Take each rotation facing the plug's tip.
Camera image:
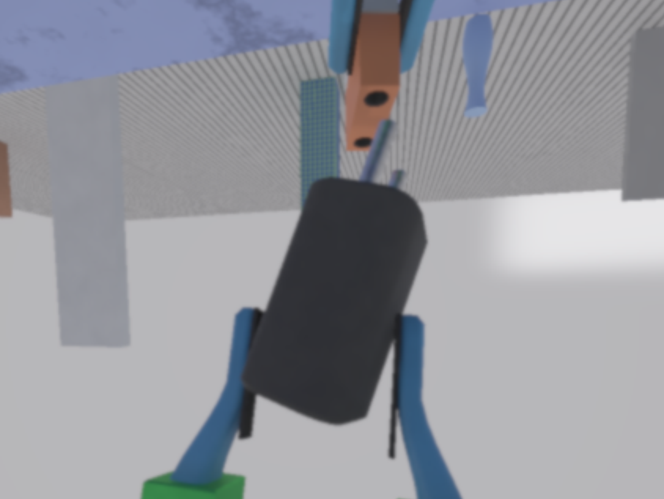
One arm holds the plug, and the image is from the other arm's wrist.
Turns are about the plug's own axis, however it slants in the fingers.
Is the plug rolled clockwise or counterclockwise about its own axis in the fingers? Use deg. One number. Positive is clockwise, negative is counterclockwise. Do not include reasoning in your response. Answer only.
10
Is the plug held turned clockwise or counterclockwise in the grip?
Clockwise
